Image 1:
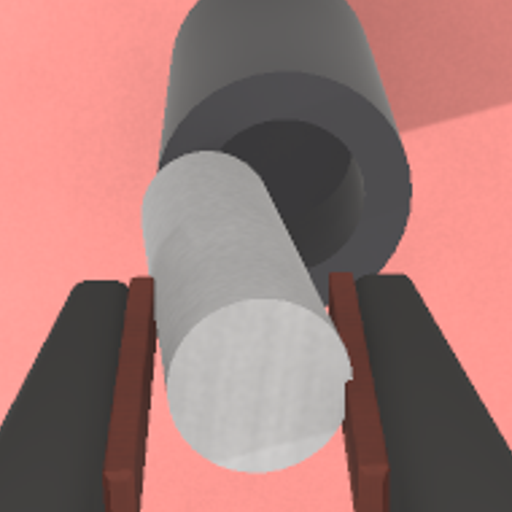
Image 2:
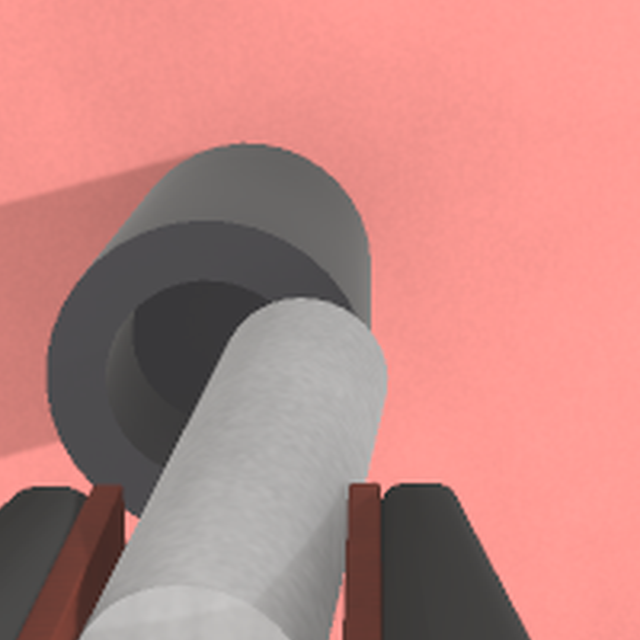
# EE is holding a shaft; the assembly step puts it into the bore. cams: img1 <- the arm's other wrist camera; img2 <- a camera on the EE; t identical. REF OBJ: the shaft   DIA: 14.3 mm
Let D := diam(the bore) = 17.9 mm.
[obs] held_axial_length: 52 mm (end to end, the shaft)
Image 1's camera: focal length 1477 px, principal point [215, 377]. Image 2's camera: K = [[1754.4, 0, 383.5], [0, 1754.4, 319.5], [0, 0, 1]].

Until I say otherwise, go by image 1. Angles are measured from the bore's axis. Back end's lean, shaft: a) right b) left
a

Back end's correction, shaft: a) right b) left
b

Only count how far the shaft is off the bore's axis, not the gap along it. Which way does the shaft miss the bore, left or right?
left

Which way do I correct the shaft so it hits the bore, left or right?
right

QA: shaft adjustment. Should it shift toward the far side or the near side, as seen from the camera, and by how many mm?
Near side, 0.8 mm

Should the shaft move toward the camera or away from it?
toward

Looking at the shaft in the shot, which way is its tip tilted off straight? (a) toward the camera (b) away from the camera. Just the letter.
b

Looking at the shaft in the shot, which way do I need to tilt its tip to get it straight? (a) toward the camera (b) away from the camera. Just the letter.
a
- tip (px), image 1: [206, 215]
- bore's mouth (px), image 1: [283, 197]
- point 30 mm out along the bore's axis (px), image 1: [294, 310]
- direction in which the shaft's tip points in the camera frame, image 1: [-0.09, -0.36, 0.93]
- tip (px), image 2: [304, 377]
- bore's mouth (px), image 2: [208, 380]
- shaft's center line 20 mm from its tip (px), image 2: [270, 472]
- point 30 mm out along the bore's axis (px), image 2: [170, 491]
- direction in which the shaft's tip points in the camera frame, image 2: [0.09, -0.33, 0.94]
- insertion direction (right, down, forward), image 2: [-0.01, -0.23, 0.97]
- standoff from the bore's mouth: 2.6 mm
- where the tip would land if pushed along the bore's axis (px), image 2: [306, 369]
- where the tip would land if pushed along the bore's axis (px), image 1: [206, 207]
